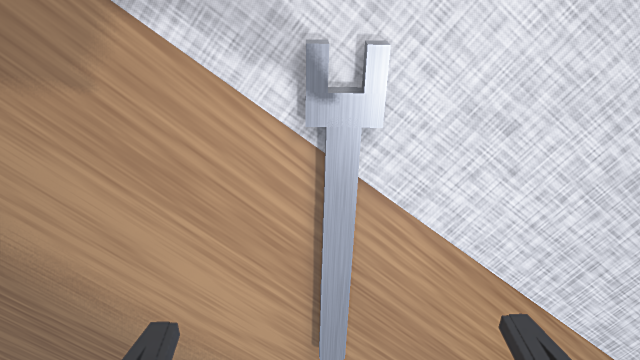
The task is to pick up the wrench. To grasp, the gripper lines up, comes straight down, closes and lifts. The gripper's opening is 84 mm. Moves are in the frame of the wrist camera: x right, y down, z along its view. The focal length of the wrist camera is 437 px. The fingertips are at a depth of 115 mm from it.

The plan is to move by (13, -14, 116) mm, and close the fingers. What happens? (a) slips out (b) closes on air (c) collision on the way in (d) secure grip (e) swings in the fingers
d

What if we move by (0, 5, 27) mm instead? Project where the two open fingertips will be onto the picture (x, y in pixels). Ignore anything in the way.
(206, 313) and (465, 308)

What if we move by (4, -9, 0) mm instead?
(193, 292) and (513, 286)
